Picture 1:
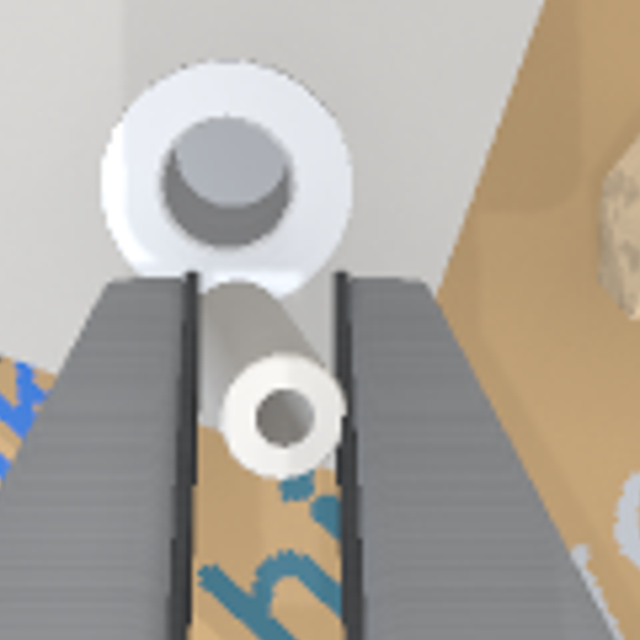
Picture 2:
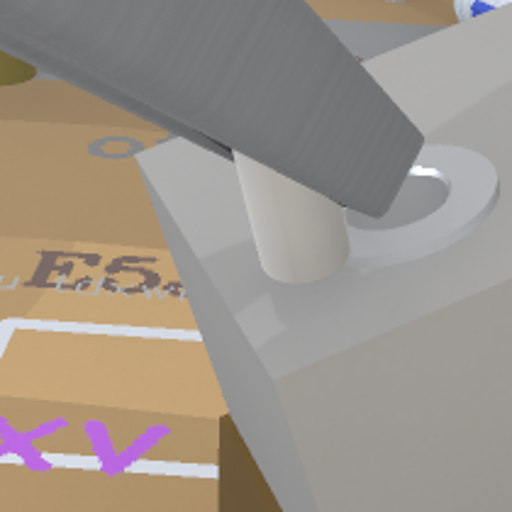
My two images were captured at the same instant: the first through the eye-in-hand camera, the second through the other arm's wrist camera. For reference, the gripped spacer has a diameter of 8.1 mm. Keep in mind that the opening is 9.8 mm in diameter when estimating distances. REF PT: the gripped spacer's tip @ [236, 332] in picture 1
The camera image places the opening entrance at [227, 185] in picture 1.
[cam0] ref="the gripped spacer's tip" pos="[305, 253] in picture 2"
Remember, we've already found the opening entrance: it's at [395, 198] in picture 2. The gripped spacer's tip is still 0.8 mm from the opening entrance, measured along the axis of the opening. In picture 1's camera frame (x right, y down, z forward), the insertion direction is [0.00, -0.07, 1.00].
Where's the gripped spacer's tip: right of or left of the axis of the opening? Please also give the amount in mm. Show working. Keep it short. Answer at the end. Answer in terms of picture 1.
Tip at [236, 332], opening at [227, 185]
Gap along the axis ≈ 0.8 mm
Pushed straight in, it lands at [236, 330]
Its miss has a component of 8.7 px right
Scale that way ≈ 13.09 px/mm
Offset = 8.7 / 13.09 = 0.7 mm
So: Right, 0.7 mm
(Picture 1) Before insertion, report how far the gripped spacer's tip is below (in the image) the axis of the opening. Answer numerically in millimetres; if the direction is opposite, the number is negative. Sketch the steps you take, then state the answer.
Tip at [236, 332], opening at [227, 185]
Gap along the axis ≈ 0.8 mm
Pushed straight in, it lands at [236, 330]
Its miss has a component of 144.8 px down in the image
Scale that way ≈ 12.94 px/mm
Offset = 144.8 / 12.94 = 11.2 mm
So: 11.2
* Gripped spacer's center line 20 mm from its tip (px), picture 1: [278, 406]
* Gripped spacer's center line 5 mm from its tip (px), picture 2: [295, 209]
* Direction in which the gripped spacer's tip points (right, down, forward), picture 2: [0.18, 0.75, 0.64]
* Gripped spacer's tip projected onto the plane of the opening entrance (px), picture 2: [307, 261]
